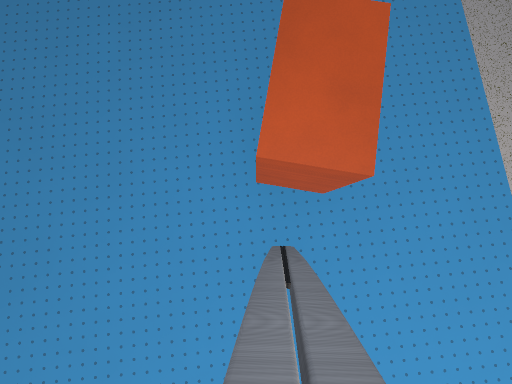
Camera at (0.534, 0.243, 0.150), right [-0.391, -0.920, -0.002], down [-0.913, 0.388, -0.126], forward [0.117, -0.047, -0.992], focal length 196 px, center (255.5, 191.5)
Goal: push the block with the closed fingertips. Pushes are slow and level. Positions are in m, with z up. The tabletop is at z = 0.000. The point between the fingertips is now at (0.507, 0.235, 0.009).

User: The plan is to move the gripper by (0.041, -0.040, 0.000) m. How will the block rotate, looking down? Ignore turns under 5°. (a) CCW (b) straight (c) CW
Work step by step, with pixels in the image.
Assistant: The push goes from (282, 248) to (309, 173).
In the image, it goes mostly up.
The center of mass is at (308, 112). Projected to the push's height, it's at (300, 129).
The push's line passes right of the center of mass.
Pushing up, right of the center of mass, turns it counterclockwise.
Answer: a
